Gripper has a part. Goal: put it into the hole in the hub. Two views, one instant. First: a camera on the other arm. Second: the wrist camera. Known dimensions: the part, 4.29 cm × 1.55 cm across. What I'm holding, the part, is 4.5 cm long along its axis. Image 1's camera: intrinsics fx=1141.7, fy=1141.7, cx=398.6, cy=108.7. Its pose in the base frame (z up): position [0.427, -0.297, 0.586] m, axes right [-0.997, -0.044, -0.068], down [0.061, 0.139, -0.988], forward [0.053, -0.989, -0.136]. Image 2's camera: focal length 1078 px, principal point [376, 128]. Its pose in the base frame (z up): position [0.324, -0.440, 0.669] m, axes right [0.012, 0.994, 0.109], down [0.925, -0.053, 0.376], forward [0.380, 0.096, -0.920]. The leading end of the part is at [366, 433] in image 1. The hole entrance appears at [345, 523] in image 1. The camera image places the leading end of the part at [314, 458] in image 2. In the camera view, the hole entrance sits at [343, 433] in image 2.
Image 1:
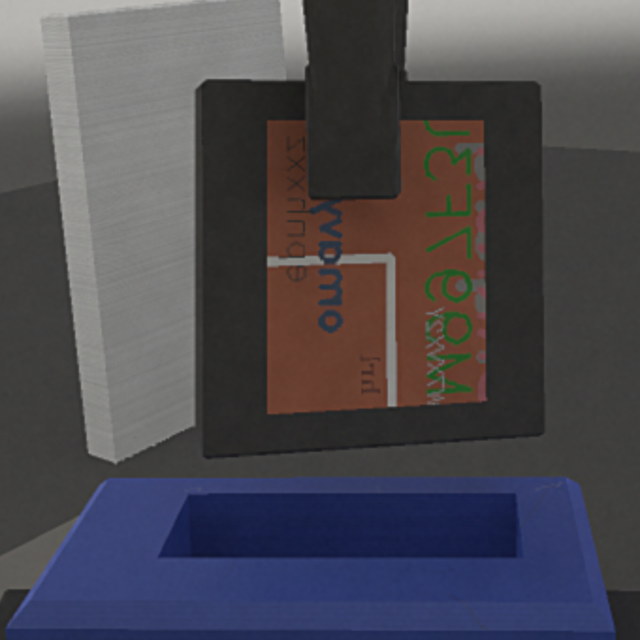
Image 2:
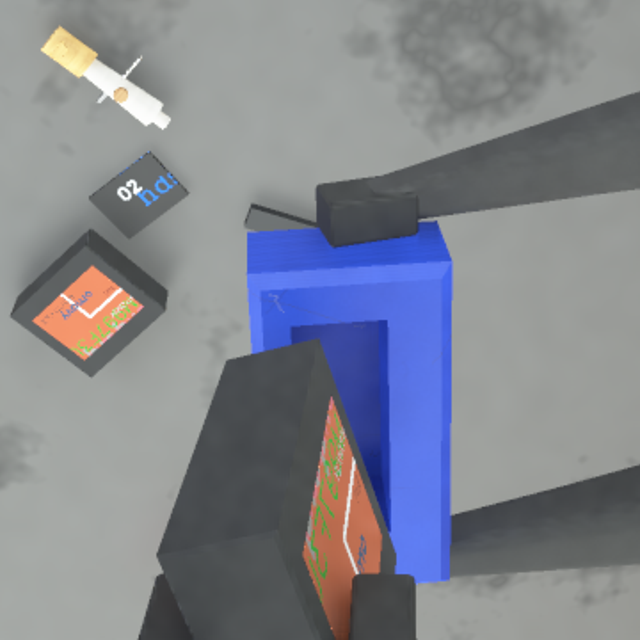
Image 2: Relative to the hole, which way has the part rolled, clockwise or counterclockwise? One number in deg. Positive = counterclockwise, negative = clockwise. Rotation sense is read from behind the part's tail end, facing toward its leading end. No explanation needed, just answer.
16
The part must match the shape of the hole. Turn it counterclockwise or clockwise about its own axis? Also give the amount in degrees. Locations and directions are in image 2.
Clockwise, 16°
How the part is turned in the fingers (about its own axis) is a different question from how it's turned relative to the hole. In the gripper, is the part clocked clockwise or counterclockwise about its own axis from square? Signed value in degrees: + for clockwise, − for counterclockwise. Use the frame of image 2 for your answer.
-16
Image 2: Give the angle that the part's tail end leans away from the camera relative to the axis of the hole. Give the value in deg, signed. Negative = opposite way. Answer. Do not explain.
-1
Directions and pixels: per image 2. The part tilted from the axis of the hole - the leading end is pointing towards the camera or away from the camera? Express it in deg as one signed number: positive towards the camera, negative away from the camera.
-1
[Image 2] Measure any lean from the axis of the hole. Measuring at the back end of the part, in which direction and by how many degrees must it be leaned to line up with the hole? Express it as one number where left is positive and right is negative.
-9°
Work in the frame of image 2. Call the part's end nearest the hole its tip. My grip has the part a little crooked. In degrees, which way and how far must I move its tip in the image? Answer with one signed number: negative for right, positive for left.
9°
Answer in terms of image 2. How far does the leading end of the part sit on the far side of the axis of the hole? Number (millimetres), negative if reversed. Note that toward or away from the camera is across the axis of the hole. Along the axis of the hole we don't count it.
-2.9
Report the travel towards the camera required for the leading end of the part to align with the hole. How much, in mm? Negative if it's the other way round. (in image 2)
-2.9
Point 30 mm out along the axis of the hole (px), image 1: [338, 293]
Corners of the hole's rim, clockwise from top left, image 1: [188, 493], [516, 493], [523, 558], [157, 557]
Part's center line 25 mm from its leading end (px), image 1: [365, 239]
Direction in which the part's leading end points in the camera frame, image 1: [0.01, 1.00, -0.03]
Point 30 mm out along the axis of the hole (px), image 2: [358, 555]
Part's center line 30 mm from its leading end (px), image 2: [289, 592]
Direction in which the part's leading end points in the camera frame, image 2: [0.06, -0.33, 0.94]
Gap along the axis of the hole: 9.7 mm
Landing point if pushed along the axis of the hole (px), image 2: [311, 423]
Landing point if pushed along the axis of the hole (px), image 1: [368, 503]
